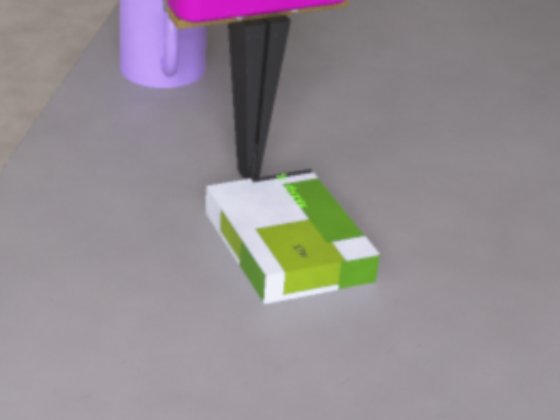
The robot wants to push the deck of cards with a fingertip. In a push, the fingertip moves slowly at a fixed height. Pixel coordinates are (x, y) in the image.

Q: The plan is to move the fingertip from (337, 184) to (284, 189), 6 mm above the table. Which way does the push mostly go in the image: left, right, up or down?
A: left

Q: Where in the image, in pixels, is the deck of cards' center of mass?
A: (288, 232)

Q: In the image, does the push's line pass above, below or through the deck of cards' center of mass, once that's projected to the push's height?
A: Above it

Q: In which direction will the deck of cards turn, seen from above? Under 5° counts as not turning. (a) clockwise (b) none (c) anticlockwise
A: c
